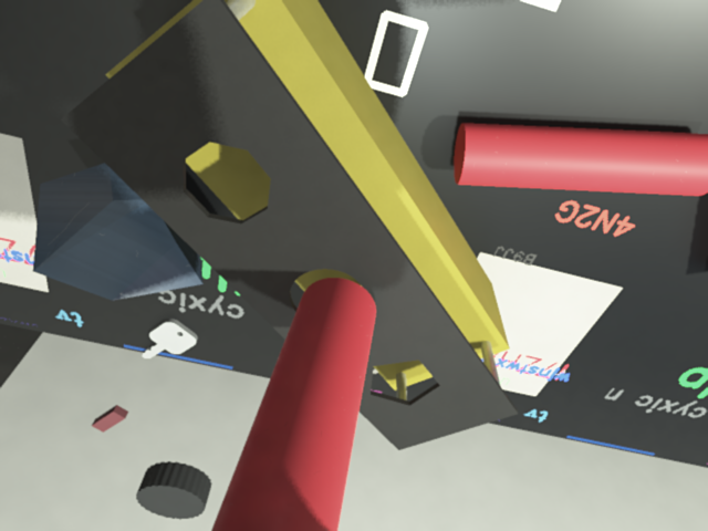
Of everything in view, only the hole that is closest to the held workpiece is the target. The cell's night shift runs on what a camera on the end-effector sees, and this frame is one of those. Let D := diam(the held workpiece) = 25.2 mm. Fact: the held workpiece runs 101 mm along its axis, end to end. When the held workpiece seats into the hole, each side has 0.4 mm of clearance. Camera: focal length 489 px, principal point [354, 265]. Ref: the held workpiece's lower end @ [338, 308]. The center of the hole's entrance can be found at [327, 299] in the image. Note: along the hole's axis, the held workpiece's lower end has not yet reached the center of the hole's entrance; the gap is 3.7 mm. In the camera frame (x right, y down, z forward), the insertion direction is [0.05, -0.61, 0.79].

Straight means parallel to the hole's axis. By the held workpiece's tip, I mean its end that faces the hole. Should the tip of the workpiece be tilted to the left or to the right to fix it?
The tip should be tilted to the left.

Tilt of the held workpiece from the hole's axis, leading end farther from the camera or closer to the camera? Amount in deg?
Farther, 3 degrees

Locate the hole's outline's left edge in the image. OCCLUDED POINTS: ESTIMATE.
[289, 294]

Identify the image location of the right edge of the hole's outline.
[365, 303]

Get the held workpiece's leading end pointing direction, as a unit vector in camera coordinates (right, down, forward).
[0.15, -0.55, 0.82]

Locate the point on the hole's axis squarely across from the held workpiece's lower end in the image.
[326, 306]

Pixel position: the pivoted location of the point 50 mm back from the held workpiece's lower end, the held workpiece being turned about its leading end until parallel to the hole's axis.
[323, 444]

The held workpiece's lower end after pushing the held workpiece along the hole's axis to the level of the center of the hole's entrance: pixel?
[339, 300]
